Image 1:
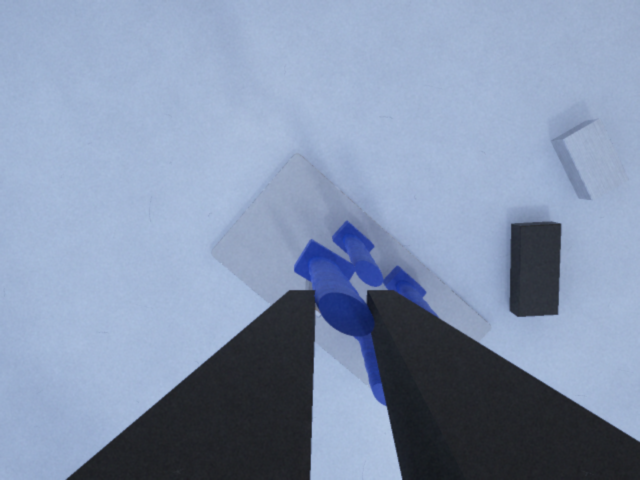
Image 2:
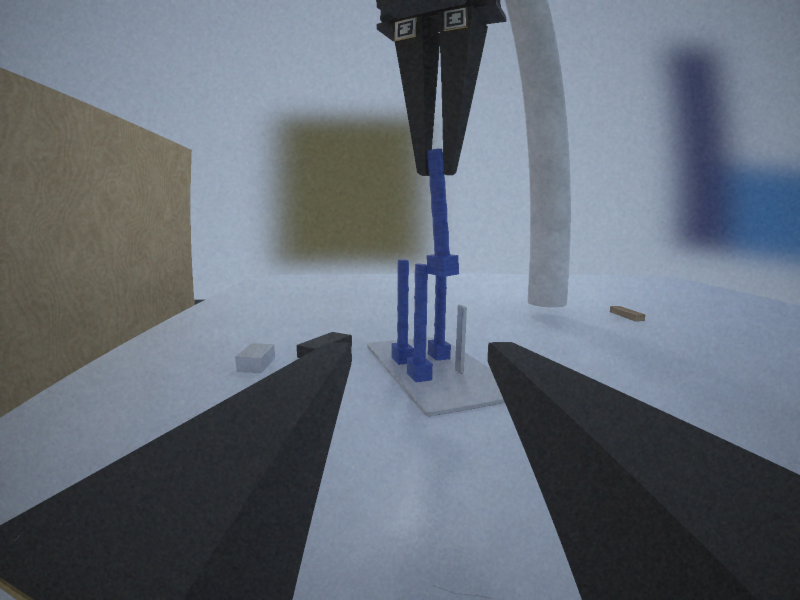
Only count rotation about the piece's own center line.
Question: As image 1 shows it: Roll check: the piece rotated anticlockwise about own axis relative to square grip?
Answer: No
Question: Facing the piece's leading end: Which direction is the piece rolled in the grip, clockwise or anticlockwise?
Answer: Anticlockwise
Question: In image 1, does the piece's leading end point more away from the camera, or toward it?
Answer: Away
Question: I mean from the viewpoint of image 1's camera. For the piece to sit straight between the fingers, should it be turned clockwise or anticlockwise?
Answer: Anticlockwise
